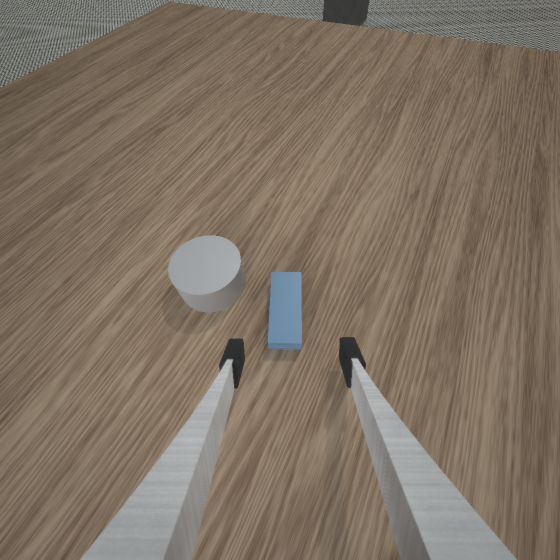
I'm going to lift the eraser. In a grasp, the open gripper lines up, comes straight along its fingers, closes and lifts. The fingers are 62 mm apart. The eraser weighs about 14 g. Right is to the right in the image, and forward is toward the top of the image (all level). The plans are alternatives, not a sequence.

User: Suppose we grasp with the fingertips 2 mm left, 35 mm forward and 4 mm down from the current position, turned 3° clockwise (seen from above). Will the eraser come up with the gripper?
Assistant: Yes.

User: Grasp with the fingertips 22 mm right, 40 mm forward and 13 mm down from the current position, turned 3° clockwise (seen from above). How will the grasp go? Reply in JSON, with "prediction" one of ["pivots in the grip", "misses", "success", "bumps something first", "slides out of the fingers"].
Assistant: {"prediction": "bumps something first"}

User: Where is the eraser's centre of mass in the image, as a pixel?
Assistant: [285, 308]

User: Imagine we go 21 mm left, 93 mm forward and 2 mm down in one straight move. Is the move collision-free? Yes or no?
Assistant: No

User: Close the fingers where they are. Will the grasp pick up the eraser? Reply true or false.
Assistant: false

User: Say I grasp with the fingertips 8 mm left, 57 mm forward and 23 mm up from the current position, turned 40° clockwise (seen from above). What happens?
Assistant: The fingers miss it, and close on air.
